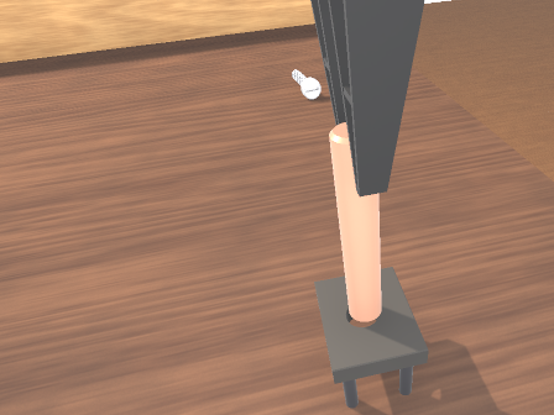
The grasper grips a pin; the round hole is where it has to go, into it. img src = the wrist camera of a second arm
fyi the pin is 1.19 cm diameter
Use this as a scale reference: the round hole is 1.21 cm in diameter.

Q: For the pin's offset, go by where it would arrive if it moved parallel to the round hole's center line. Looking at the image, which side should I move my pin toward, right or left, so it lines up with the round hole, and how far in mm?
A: Left, 1.2 mm

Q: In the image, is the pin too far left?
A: No

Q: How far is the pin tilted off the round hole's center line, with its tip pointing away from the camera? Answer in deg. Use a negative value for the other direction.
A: 0
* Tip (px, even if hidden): [365, 311]
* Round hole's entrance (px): [362, 314]
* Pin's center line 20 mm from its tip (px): [362, 271]
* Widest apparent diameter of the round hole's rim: 33 px
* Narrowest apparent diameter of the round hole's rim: 25 px
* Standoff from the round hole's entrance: 1.4 mm
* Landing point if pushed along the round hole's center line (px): [365, 313]
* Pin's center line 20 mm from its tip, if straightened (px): [362, 271]
